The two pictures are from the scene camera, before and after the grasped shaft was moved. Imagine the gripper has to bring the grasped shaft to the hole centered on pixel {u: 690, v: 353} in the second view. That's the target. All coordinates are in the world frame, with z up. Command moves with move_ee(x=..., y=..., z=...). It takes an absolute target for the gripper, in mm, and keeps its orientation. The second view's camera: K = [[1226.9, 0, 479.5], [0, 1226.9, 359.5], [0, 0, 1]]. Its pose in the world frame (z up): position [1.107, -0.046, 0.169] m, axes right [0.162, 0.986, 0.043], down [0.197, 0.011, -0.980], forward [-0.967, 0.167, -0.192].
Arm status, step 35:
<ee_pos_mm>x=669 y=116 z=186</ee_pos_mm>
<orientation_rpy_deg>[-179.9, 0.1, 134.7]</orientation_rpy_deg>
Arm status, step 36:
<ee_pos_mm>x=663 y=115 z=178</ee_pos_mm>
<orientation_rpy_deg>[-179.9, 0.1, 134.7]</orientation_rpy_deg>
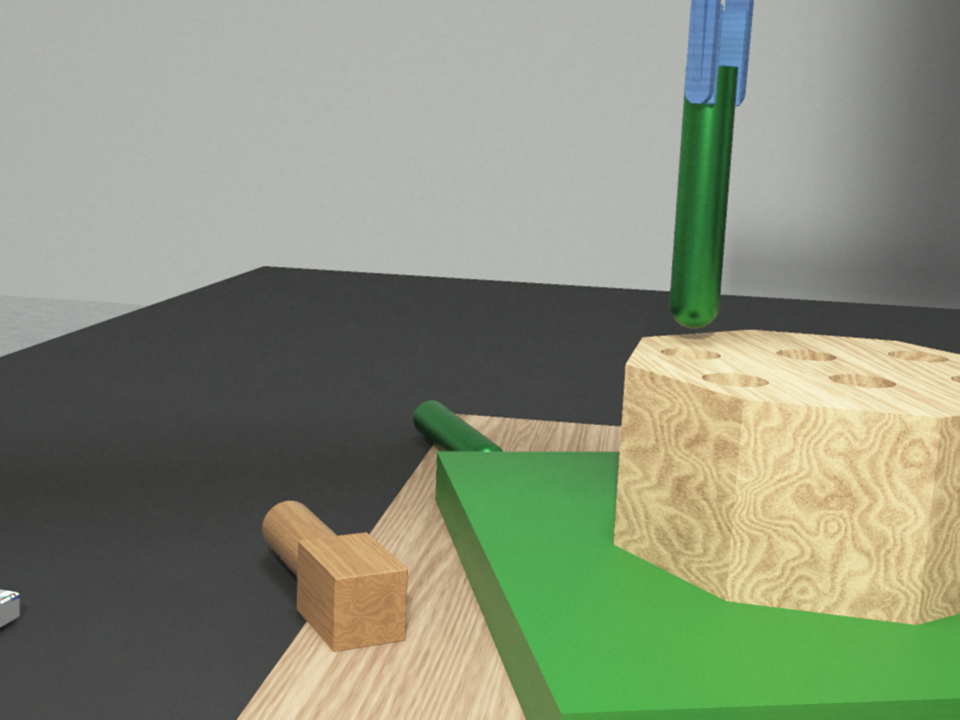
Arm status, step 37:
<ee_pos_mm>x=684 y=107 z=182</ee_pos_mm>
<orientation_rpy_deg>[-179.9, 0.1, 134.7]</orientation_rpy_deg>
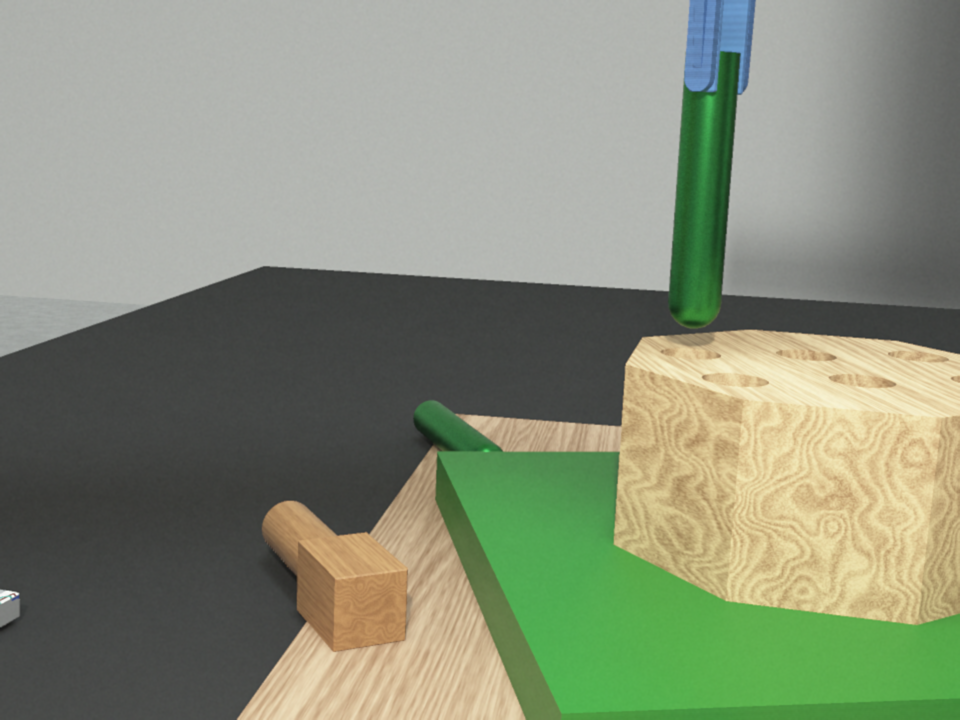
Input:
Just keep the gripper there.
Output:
move_ee(x=684, y=107, z=182)
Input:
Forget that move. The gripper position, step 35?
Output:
x=669 y=116 z=186
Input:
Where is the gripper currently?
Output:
x=684 y=107 z=182
